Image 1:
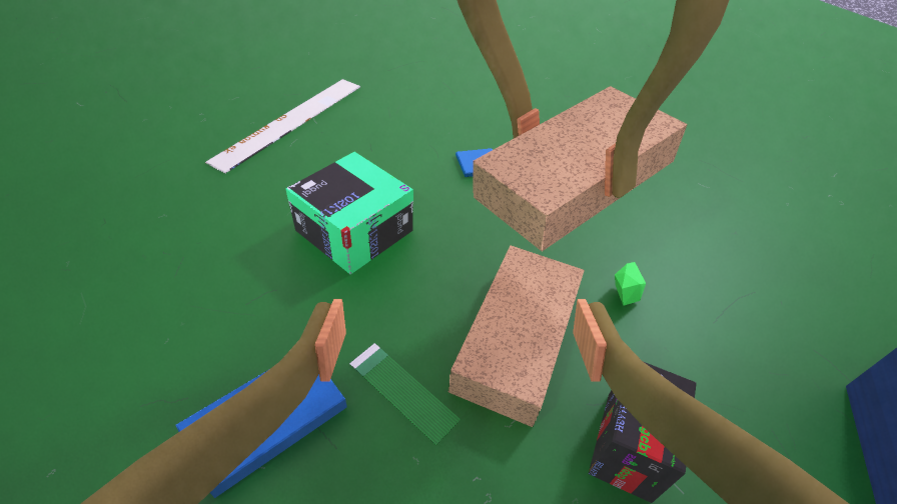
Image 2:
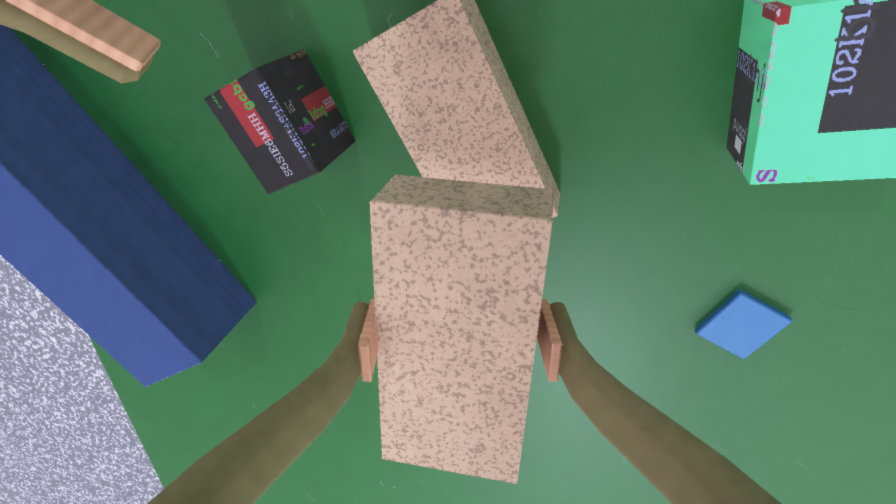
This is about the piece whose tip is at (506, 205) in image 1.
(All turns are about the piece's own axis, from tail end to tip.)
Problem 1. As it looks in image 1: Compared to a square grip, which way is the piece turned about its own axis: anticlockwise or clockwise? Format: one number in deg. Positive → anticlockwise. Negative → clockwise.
-11
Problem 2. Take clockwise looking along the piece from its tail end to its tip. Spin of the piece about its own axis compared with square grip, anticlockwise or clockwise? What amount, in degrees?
11° anticlockwise
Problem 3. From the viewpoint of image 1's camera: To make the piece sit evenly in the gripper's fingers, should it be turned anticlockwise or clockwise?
Anticlockwise
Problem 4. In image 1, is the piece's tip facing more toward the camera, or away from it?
Toward
